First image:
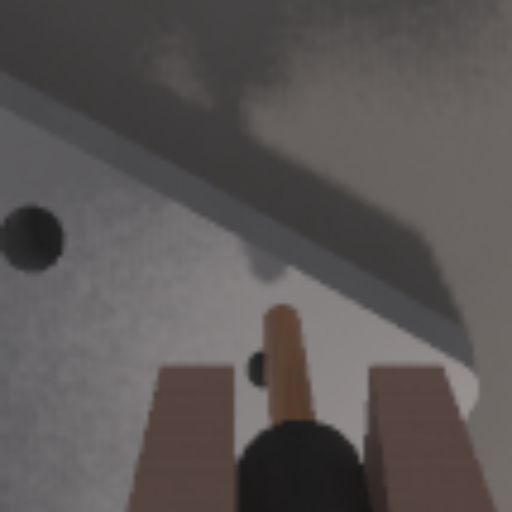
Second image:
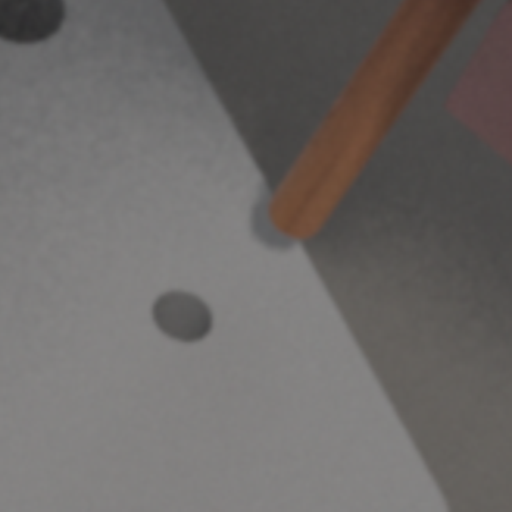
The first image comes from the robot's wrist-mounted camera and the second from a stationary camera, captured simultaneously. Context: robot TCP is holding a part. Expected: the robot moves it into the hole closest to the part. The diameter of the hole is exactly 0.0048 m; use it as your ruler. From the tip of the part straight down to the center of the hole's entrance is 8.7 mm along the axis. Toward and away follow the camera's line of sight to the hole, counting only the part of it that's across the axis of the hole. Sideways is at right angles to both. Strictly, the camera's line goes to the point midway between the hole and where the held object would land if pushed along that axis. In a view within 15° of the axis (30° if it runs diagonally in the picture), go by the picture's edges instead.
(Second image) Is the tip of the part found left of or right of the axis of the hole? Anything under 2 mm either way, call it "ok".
right
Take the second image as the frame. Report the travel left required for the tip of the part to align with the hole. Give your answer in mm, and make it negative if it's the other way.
4.8
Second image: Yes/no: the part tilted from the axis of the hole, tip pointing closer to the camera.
no
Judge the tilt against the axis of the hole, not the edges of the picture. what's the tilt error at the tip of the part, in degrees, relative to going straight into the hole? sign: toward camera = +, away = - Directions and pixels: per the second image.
-8°
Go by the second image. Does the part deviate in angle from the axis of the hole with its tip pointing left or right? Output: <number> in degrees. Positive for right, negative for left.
-5
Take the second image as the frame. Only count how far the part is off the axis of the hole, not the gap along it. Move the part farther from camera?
No
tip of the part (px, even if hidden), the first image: (281, 321)
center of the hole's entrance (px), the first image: (266, 370)
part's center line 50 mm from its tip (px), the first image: (302, 509)
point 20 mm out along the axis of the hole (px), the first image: (246, 413)
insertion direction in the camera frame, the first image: [0.11, -0.30, 0.95]
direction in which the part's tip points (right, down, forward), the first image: [-0.02, -0.41, 0.91]
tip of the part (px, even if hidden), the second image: (294, 215)
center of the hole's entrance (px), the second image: (182, 316)
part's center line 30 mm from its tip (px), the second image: (425, 24)
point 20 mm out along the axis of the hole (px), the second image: (246, 162)
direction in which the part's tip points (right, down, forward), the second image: [-0.11, 0.48, 0.87]
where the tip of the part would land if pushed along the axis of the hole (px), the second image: (265, 280)
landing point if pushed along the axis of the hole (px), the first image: (288, 307)
